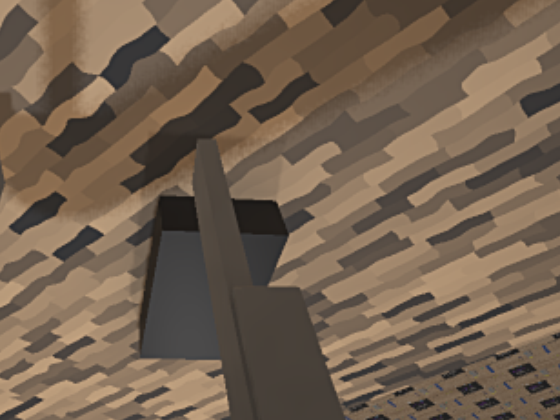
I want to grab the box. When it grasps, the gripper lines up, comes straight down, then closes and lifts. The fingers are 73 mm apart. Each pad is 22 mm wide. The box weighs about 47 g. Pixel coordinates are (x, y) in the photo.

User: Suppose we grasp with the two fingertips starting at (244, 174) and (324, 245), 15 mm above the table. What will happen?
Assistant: It slips out as the fingers close.
